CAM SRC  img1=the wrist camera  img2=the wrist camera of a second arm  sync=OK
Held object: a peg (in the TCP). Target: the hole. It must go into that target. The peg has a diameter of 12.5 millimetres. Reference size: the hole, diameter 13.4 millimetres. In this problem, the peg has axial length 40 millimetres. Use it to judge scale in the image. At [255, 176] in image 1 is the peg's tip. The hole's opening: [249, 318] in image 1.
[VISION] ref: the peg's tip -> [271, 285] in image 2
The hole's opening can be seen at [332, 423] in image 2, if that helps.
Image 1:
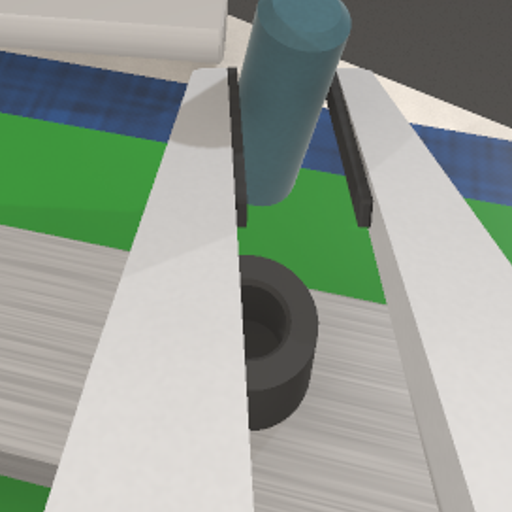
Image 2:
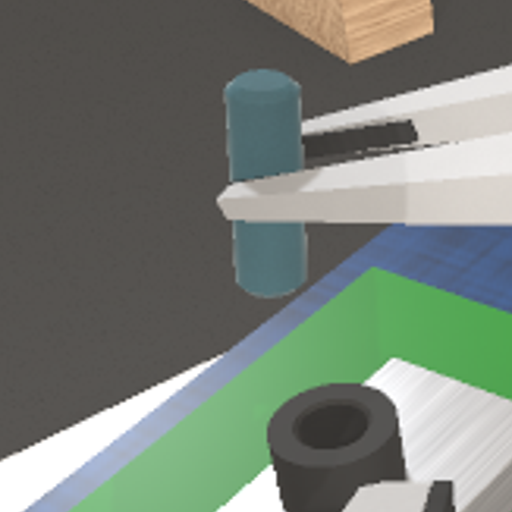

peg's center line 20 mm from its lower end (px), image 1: [277, 101]
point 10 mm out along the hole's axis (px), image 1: [251, 288]
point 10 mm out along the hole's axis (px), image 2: [325, 382]
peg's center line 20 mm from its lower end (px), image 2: [267, 186]
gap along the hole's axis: 30.9 mm
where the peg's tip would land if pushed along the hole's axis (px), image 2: [297, 415]
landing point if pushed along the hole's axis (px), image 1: [248, 278]

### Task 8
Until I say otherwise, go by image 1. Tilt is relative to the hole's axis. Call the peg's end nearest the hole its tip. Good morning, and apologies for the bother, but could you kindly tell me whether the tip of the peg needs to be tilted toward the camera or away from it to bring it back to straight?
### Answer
Toward

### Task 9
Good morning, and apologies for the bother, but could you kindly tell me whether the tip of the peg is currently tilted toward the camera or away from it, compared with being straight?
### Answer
Away

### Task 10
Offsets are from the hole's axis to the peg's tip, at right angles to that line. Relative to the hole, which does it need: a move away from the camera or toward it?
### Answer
toward

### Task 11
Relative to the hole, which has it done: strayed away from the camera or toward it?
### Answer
away

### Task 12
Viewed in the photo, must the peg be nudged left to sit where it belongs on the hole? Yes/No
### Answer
No

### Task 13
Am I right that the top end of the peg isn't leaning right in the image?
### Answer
No
